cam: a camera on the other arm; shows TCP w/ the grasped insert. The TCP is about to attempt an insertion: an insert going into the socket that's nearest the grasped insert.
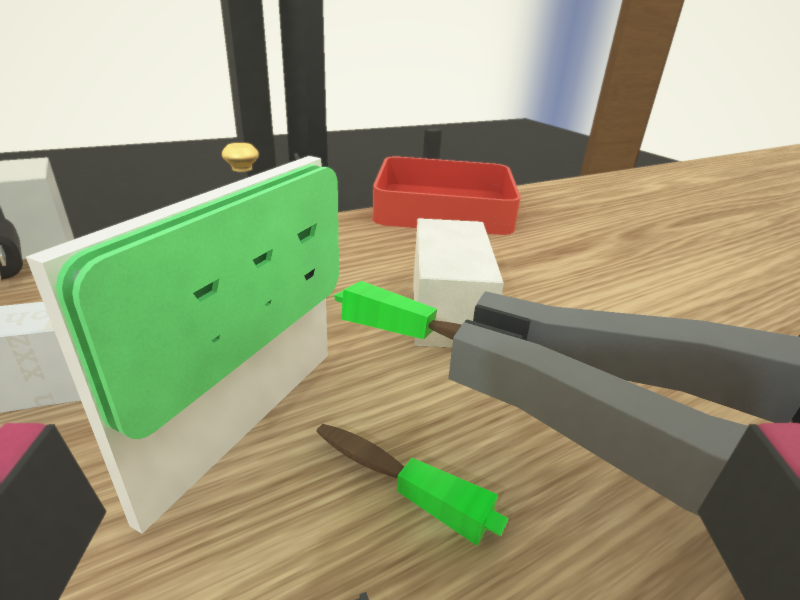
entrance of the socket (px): [309, 275]
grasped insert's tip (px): [338, 295]
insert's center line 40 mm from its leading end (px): [436, 325]
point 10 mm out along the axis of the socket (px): [331, 281]

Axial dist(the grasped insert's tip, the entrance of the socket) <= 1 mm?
no
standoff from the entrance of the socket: 15.1 mm
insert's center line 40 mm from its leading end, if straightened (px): [436, 325]
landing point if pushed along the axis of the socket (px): [305, 285]

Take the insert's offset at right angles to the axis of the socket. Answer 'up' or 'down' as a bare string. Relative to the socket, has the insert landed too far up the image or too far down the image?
down

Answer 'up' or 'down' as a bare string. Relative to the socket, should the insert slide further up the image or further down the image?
up
